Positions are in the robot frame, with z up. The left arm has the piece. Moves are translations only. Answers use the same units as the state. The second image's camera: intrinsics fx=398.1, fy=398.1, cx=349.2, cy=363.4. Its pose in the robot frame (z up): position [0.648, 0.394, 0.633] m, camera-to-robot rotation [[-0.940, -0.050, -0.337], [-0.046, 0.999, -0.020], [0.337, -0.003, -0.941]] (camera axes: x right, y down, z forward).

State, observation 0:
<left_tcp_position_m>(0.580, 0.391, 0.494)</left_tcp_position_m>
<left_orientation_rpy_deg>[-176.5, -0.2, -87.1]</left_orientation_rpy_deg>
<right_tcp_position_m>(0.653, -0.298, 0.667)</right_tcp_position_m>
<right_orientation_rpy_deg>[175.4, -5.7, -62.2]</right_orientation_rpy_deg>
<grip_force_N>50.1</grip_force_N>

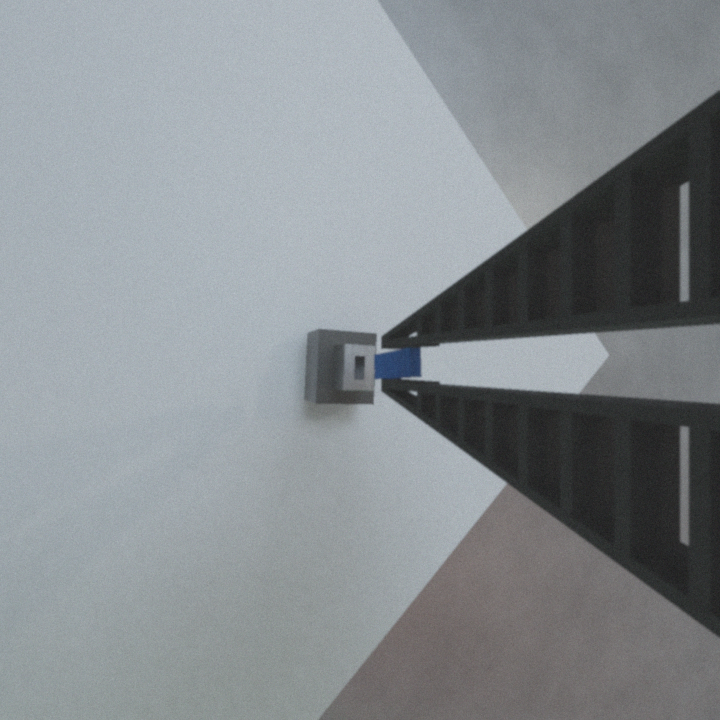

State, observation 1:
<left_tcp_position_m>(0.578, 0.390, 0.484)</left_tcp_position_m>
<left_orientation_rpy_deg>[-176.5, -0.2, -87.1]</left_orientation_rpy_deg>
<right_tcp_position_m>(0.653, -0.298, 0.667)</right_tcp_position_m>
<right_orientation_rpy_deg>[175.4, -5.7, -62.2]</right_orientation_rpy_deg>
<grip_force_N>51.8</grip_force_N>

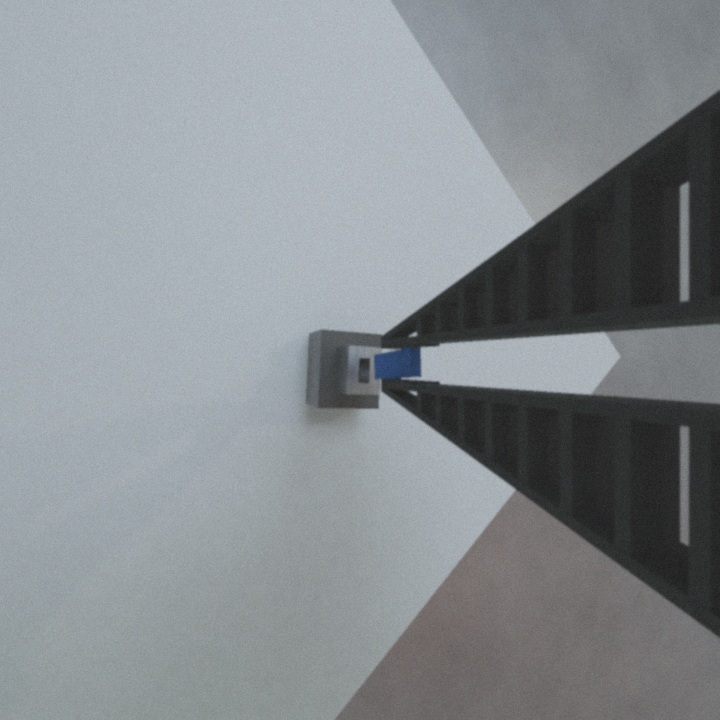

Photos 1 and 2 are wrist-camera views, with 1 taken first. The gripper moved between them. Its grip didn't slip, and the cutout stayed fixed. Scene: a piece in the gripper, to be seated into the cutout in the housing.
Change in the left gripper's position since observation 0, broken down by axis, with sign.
(-0.002, -0.001, -0.010)
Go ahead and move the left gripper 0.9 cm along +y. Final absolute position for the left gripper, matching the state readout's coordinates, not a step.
(0.578, 0.399, 0.484)
